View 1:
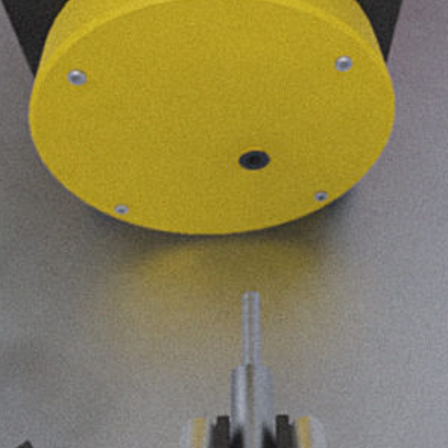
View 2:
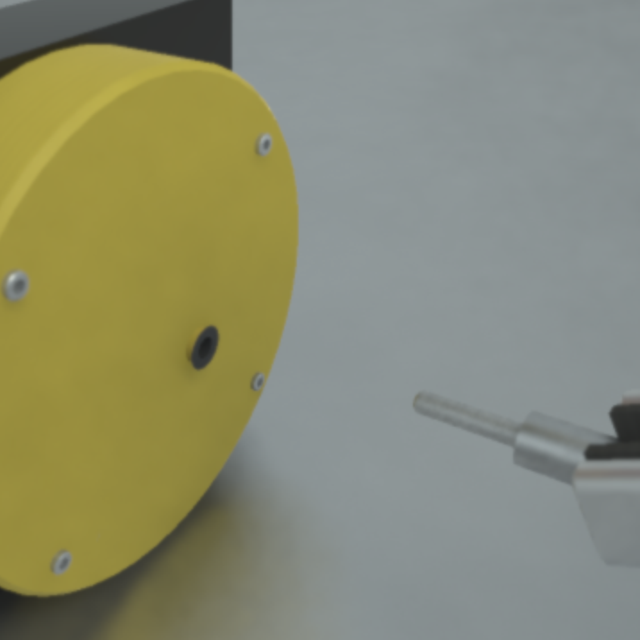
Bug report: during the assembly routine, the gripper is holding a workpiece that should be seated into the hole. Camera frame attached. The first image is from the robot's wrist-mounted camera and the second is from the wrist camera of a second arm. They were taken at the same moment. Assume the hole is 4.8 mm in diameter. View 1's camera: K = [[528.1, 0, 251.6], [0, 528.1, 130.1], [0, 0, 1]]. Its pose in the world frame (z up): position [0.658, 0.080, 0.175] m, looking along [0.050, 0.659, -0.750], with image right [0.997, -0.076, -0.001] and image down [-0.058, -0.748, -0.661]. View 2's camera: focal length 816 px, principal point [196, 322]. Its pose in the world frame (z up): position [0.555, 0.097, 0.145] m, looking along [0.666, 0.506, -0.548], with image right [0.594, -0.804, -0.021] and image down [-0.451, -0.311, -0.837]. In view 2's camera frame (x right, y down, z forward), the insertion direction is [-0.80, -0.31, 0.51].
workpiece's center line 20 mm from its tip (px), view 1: [252, 383]
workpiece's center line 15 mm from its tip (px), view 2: [505, 431]
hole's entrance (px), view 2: [205, 347]
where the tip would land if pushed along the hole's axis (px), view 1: [238, 138]

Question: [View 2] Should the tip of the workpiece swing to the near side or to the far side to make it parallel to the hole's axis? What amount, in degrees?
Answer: 6° to the near side
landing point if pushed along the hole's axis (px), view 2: [190, 313]
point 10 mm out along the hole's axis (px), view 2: [245, 364]
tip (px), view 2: [417, 400]
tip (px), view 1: [251, 293]
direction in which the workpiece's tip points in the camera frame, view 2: [-0.76, -0.26, 0.59]

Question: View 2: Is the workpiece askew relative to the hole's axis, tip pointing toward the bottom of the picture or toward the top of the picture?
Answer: down

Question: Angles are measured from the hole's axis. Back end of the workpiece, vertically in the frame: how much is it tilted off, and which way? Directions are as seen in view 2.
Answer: 2°, up

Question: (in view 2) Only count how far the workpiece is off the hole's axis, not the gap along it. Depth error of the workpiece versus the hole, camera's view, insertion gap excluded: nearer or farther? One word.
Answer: nearer

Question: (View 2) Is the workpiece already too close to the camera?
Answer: Yes
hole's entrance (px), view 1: [254, 160]

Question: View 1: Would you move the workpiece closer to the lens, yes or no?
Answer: No

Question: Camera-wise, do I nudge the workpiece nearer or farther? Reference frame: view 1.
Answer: farther

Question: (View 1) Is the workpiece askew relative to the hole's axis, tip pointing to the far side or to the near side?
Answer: far side
